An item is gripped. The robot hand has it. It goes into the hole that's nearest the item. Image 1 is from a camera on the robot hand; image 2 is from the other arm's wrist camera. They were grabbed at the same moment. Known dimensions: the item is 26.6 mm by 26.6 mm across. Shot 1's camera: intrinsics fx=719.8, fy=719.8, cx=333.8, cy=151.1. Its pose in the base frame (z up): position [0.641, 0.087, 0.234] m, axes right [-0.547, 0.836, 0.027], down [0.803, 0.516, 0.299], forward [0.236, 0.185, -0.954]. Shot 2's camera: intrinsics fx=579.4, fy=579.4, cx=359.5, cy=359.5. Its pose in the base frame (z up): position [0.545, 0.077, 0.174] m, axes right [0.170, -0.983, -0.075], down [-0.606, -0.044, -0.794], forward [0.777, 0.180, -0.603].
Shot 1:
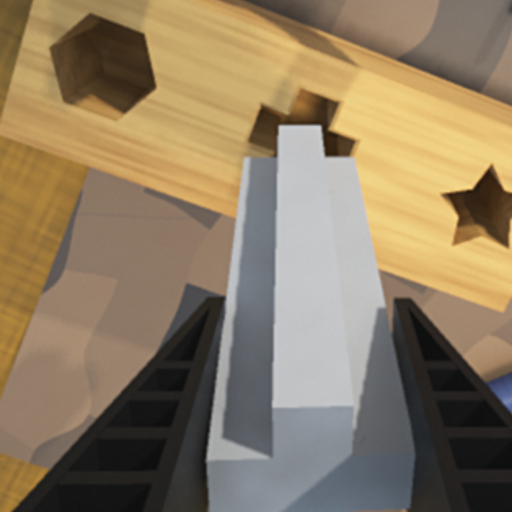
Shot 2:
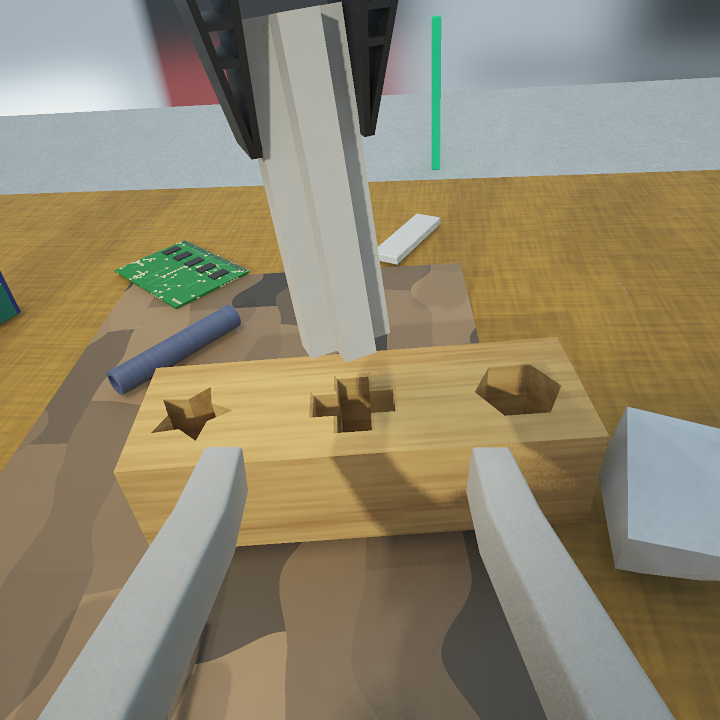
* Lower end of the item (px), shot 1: (299, 175)
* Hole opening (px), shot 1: (301, 142)
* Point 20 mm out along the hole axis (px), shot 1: (300, 165)
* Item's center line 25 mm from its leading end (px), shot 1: (301, 227)
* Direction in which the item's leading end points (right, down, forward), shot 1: [-0.06, -0.41, 0.91]
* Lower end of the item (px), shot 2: (346, 339)
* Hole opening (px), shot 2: (353, 401)
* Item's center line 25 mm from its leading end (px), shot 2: (332, 266)
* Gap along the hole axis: 25.5 mm
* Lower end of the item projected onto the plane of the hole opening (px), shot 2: (352, 399)
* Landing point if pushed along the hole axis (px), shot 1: (301, 145)
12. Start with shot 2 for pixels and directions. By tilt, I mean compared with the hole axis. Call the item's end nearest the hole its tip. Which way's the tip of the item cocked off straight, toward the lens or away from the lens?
Toward
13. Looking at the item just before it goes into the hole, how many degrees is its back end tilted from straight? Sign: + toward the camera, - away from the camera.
-5.9°
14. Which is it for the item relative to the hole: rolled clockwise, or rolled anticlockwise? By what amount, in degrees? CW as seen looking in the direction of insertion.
Anticlockwise, 20.6 deg
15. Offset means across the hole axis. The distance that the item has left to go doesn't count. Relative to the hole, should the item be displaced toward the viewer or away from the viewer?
Toward the viewer
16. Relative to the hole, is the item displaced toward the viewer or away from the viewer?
Away from the viewer
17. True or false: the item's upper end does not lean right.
true
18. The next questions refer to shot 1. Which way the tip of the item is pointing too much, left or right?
It points too much to the left.
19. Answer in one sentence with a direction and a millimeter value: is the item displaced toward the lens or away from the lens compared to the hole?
It is displaced 0.9 mm away from the lens.
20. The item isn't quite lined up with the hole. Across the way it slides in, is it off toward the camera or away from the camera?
away
